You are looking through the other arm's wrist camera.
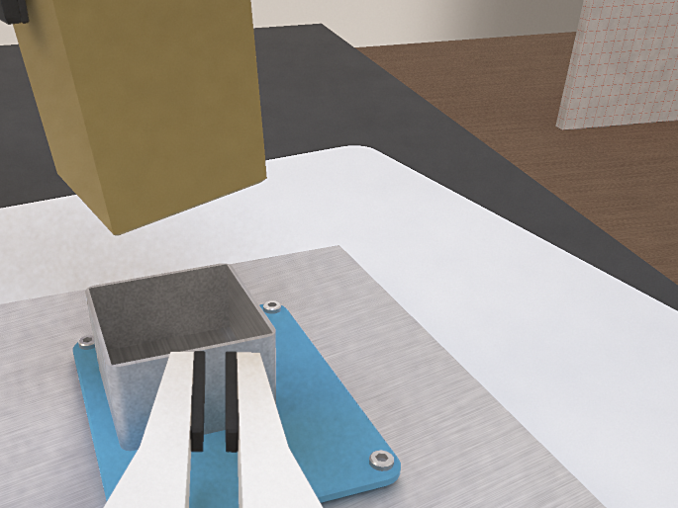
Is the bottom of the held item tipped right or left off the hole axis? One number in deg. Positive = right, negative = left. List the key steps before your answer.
Bottom at [158, 180]
30 mm back along its center line: [133, 53]
If it were straight, that would be at [144, 49]
The difference has a component of 12.1 px left
At about 4.55 px/mm, that's 12.1 / 4.55 = 2.7 mm
Its back end leans asin(2.7 / 30) = 5° that way, so its bottom points right
Final answer: +5
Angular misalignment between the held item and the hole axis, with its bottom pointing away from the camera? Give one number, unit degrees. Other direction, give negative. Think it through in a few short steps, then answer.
Bottom at [158, 180]
30 mm back along its center line: [133, 53]
If it were straight, that would be at [144, 49]
The difference has a component of 2.7 px closer to the camera
At about 0.93 px/mm, that's 2.7 / 0.93 = 2.9 mm
Its back end leans asin(2.9 / 30) = 6° that way, so its bottom points farther from the camera
Final answer: +6
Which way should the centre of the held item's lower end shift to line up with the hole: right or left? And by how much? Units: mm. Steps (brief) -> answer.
Bottom at [158, 180], hole at [175, 309]
Gap along the axis ≈ 38.1 mm
Pushed straight in, it lands at [172, 313]
Its miss has a component of 3.3 px left
Scale that way ≈ 3.59 px/mm
Offset = 3.3 / 3.59 = 0.9 mm
Final answer: Right, 0.9 mm
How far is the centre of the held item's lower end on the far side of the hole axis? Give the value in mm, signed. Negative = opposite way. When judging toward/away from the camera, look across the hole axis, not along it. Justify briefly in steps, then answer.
Bottom at [158, 180], hole at [175, 309]
Gap along the axis ≈ 38.1 mm
Pushed straight in, it lands at [172, 313]
Its miss has a component of 3.7 px closer to the camera
Scale that way ≈ 1.8 px/mm
Offset = 3.7 / 1.8 = 2.1 mm
Final answer: -2.1
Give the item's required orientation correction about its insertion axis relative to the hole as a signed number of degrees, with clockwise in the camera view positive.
12°
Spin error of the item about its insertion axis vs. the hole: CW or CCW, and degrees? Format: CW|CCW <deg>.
CCW 12
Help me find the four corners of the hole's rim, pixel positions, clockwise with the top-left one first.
[88, 288], [226, 264], [273, 333], [111, 365]
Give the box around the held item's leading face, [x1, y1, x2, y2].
[64, 135, 260, 235]
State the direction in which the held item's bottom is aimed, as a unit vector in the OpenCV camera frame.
[0.12, 0.74, 0.66]
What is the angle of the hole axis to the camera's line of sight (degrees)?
60 degrees
